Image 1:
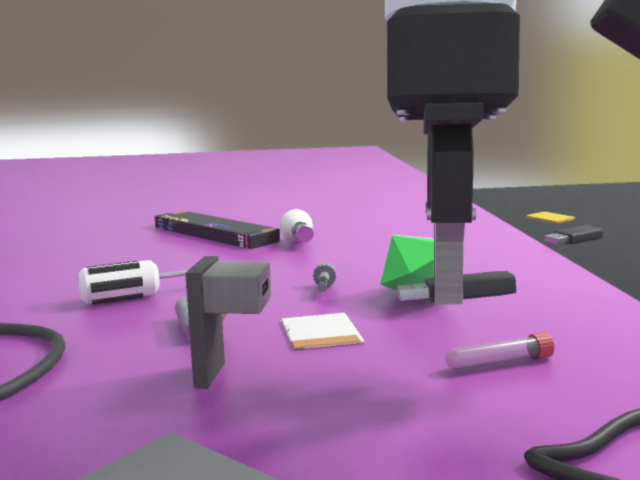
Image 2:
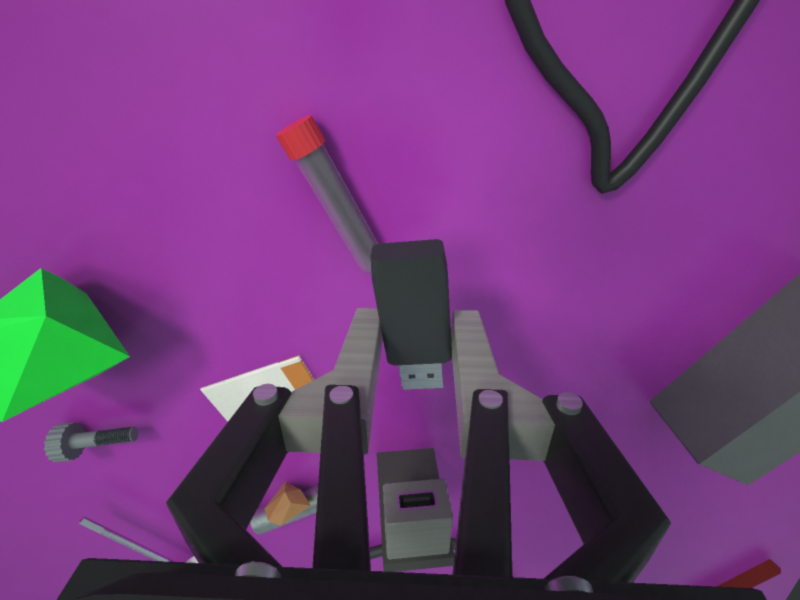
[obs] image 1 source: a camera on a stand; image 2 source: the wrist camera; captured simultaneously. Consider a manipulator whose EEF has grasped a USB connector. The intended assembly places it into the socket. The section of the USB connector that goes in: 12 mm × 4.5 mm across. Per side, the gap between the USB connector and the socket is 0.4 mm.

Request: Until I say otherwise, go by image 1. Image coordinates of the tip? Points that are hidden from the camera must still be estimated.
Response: (398, 293)

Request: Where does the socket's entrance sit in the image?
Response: (265, 287)

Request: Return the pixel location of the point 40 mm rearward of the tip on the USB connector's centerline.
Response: (496, 283)

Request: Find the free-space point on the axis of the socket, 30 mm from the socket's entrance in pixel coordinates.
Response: (336, 288)

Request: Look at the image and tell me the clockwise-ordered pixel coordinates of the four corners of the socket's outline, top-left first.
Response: (268, 276), (268, 288), (262, 297), (261, 285)

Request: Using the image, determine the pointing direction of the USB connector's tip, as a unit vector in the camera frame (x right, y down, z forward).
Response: [-0.99, 0.11, 0.03]

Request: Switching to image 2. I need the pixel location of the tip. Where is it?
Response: (422, 383)

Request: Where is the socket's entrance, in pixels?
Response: (417, 500)

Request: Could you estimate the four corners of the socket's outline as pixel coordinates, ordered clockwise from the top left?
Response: (398, 495), (433, 492), (435, 505), (400, 508)

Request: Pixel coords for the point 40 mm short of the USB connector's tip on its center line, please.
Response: (409, 271)

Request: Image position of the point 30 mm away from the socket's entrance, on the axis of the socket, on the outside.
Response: (418, 445)

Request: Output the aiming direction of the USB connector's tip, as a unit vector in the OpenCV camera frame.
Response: [0.11, 0.77, 0.63]

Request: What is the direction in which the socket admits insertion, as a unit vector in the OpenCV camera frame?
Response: [0.00, 0.83, 0.55]

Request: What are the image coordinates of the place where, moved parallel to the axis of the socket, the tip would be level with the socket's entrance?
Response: (419, 495)

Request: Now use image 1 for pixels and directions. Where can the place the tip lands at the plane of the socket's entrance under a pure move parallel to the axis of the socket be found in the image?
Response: (264, 291)

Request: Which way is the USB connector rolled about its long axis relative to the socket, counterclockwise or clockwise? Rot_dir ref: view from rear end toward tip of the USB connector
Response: Clockwise

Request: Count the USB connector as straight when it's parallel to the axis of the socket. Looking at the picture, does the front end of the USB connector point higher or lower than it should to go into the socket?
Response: lower

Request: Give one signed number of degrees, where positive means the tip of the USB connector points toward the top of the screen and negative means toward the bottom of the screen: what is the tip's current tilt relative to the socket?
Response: -7

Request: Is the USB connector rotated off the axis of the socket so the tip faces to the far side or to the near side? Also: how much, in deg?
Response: Near side, 5°

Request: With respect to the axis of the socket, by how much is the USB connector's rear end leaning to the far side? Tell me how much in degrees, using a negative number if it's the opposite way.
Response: 5

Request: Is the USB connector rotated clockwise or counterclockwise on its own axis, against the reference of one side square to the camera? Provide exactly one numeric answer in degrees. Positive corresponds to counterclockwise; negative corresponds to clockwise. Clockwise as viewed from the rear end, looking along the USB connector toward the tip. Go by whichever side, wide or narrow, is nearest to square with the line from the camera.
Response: 10

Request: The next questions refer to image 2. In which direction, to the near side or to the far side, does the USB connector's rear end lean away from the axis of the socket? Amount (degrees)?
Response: Near side, 6°
